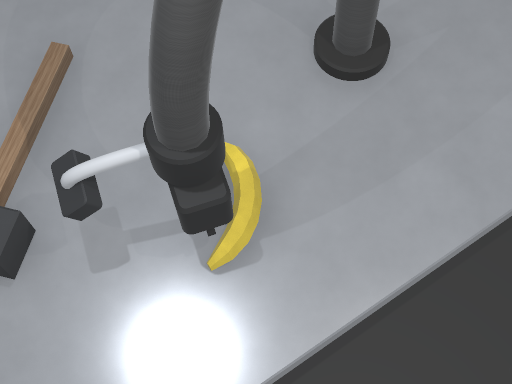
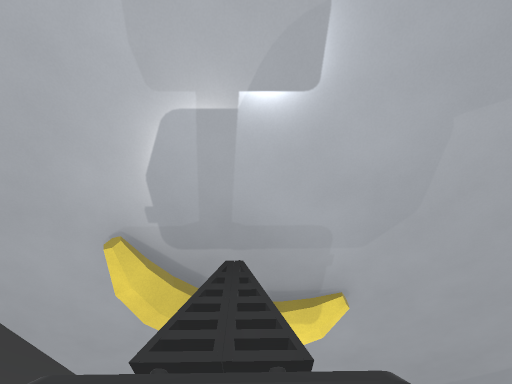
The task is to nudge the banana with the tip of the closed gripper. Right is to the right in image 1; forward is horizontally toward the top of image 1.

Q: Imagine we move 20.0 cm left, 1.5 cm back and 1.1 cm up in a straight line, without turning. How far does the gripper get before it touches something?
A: About 16.8 cm
